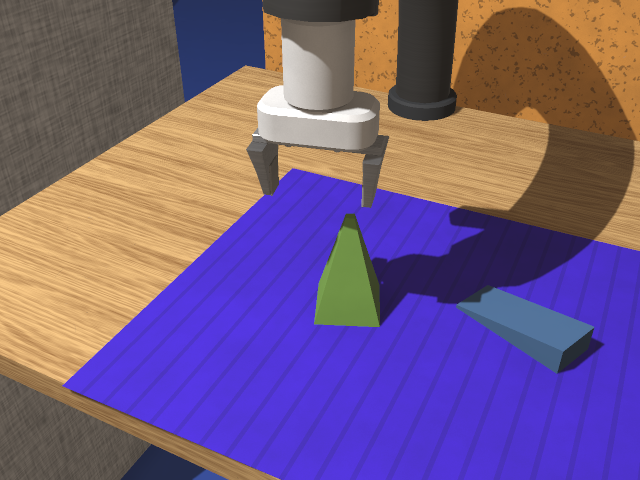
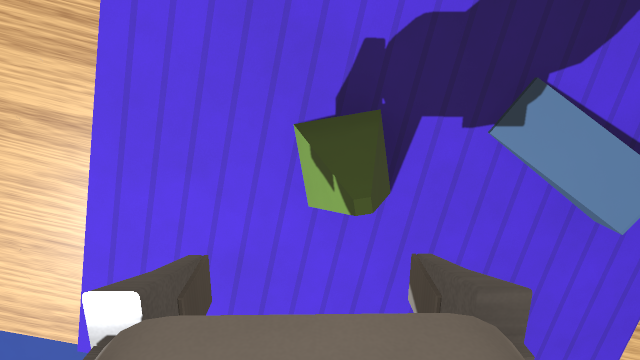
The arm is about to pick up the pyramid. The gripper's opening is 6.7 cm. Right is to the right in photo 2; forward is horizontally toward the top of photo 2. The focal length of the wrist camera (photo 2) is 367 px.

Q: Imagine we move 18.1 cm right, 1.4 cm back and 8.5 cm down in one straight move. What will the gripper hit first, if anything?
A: Nothing

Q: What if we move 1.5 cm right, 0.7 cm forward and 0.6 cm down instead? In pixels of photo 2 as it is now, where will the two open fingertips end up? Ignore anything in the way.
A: [257, 250] and [450, 249]

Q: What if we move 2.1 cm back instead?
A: [215, 330] and [405, 328]

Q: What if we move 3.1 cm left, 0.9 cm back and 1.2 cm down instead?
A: [136, 284] and [317, 283]

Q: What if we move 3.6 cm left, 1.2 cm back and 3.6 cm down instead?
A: [151, 262] and [305, 261]

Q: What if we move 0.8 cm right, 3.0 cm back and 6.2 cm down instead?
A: [261, 268] and [389, 267]

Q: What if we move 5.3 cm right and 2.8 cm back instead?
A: [366, 346] and [550, 344]

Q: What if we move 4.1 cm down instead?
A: [234, 230] and [385, 229]
